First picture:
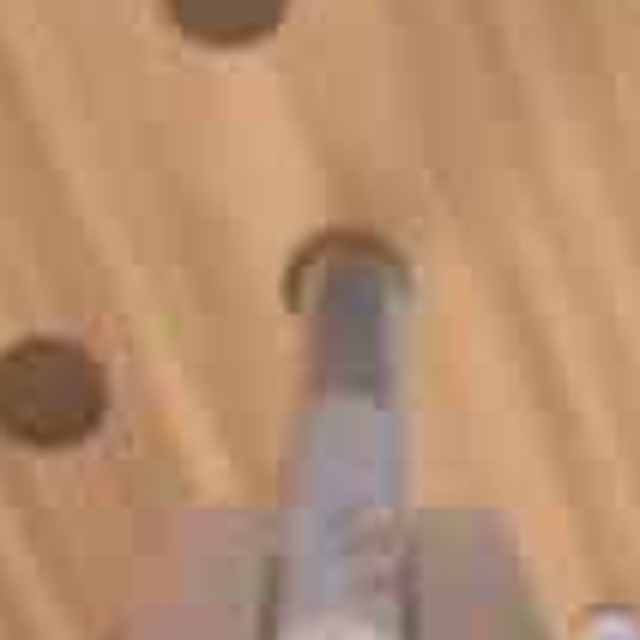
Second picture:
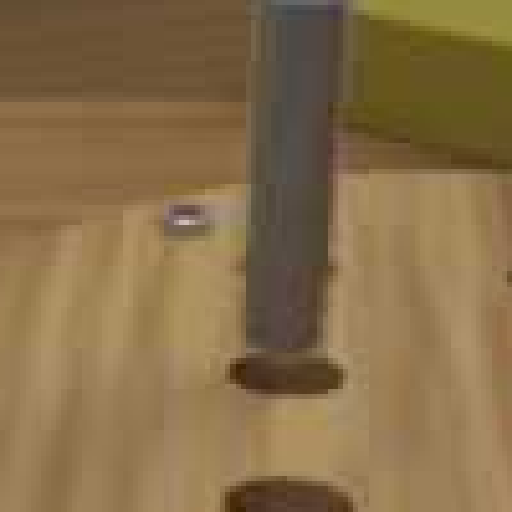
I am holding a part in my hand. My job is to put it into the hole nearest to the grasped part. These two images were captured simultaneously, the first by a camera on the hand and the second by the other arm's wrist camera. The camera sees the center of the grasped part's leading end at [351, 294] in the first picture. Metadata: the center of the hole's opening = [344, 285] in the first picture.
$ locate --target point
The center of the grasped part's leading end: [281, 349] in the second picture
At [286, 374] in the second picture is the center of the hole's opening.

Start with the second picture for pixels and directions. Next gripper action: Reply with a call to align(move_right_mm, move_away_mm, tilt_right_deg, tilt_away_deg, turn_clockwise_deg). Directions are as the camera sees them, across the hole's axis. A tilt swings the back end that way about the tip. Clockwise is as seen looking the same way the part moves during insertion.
align(0.6, -0.3, -1, -2, 0)

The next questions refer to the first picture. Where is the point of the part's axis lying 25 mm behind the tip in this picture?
[347, 414]

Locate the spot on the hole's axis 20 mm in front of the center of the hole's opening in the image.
[340, 366]

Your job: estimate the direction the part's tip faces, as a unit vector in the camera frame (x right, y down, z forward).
[0.00, -0.25, 0.97]

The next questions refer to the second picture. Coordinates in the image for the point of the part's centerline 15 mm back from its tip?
[291, 182]

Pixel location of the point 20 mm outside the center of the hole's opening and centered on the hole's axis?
[297, 153]

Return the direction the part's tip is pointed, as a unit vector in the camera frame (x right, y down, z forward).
[-0.03, 0.96, 0.26]

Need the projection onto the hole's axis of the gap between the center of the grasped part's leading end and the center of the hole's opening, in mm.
2.1

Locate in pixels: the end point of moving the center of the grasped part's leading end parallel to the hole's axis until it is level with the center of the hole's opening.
[280, 372]

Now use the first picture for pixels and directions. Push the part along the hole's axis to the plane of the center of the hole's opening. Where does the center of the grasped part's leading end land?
[352, 286]

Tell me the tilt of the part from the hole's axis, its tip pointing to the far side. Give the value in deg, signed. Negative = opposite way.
-2

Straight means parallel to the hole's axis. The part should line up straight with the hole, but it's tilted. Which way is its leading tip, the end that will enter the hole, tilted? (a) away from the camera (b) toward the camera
b

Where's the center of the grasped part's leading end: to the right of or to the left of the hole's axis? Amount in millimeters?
0.6 mm right

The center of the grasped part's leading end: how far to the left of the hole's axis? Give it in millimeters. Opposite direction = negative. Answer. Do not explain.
-0.6
